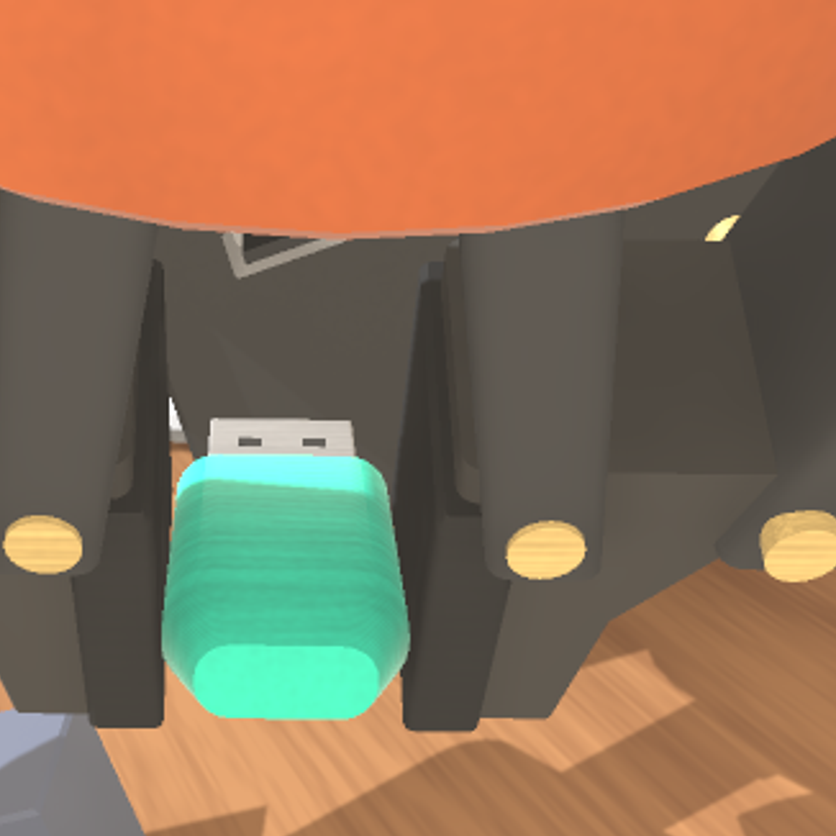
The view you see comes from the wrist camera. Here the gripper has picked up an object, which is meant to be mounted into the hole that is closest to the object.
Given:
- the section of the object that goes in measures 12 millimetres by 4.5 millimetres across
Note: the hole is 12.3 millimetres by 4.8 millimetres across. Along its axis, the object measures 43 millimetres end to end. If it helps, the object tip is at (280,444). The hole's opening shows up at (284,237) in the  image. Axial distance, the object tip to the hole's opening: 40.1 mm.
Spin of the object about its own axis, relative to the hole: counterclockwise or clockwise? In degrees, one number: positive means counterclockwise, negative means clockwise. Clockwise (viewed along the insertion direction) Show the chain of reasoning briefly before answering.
Across its tip, its midline runs from (210,443) to (350,445)
Matched to the hole, that would run from (214,465) to (347,422)
So it's rolled about 20° clockwise
Final answer: -20
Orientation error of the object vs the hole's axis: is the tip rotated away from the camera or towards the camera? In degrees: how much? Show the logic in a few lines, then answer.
Tip at (280,444)
30 mm back along its center line: (284,595)
If it were straight, that would be at (285,604)
The difference has a component of 9.4 px towards the camera
At about 12.72 px/mm, that's 9.4 / 12.72 = 0.7 mm
Its tail end leans asin(0.7 / 30) = 1° that way, so its tip points away from the camera
Final answer: away, 1 degree
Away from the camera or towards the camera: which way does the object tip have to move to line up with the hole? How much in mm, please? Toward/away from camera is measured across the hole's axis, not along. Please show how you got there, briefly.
Tip at (280,444), hole at (284,237)
Gap along the axis ≈ 40.1 mm
Pushed straight in, it lands at (275,299)
Its miss has a component of 61.6 px away from the camera
Scale that way ≈ 9.75 px/mm
Offset = 61.6 / 9.75 = 6.3 mm
Final answer: towards, 6.3 mm
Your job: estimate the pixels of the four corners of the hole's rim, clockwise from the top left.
(220,234), (335,193), (348,240), (236,279)
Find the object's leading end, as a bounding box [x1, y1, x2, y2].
[210, 417, 351, 470]
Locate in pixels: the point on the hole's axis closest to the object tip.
(291,371)
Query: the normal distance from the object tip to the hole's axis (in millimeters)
6.4 mm
